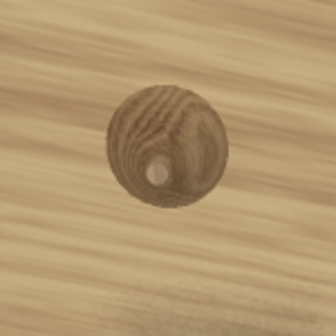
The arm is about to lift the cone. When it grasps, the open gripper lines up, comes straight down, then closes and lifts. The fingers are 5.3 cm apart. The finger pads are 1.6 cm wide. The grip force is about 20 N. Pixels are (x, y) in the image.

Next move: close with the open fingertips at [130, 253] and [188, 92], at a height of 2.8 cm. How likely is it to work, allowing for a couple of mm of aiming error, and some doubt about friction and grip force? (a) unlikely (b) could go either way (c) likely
b
